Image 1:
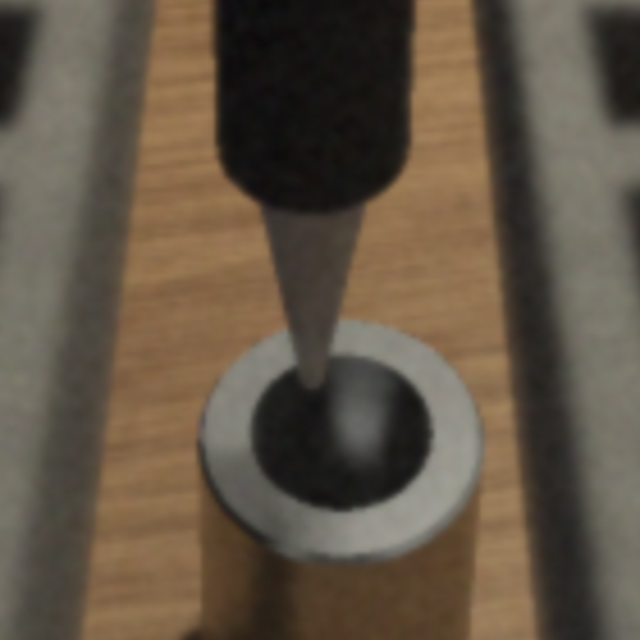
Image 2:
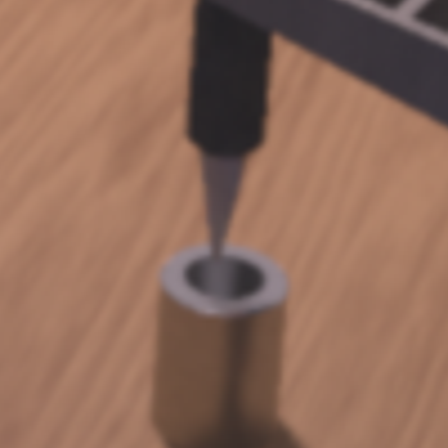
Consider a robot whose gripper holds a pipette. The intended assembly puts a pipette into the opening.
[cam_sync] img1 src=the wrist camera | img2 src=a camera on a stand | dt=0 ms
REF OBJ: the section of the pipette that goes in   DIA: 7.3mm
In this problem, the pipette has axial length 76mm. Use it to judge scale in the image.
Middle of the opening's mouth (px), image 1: x=341, y=429
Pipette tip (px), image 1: x=311, y=378
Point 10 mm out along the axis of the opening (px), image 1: x=344, y=314
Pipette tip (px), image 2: x=216, y=258
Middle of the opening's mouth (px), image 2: x=224, y=277
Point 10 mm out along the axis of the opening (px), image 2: x=229, y=213
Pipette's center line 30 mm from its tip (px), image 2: x=230, y=64
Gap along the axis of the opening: 3.7 mm
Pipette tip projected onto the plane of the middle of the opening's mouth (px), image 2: x=214, y=281
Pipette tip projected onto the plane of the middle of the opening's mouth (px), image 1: x=311, y=420

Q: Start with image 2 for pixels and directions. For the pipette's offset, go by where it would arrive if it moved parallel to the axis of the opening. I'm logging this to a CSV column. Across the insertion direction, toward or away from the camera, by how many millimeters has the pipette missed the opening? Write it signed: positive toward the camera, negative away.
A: 1.5

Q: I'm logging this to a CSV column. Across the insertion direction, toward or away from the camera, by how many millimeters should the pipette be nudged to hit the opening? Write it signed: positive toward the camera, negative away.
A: -1.5

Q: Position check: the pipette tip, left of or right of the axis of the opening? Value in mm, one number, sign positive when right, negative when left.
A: -1.4

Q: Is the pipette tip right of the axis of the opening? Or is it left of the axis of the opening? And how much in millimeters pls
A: Left, 1.4 mm
